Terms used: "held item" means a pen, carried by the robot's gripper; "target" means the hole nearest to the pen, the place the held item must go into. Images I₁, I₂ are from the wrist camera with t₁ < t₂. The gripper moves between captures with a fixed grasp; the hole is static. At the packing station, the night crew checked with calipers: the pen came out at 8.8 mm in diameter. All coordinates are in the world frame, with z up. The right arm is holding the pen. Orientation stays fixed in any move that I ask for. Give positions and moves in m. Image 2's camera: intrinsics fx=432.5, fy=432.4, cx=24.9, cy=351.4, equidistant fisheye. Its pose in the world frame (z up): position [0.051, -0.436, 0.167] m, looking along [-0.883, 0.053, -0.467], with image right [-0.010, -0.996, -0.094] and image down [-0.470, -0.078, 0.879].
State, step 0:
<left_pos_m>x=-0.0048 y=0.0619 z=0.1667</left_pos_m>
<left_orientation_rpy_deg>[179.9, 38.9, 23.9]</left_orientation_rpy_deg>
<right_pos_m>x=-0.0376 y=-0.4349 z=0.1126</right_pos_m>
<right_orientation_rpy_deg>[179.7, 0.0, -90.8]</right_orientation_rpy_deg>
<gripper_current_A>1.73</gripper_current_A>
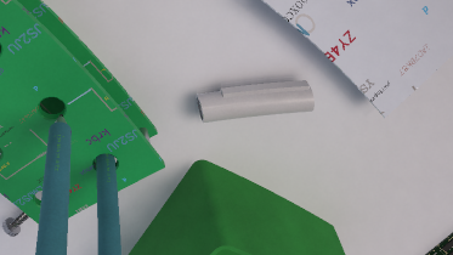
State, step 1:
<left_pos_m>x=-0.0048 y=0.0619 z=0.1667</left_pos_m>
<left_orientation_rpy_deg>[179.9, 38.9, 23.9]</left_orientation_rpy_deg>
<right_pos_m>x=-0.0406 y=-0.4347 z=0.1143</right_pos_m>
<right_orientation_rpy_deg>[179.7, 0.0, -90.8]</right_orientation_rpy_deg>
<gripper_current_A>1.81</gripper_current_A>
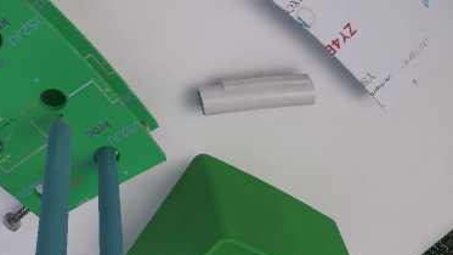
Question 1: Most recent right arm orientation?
[179.7, 0.0, -90.8]
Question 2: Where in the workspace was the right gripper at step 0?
x=-0.0376 y=-0.4349 z=0.1126
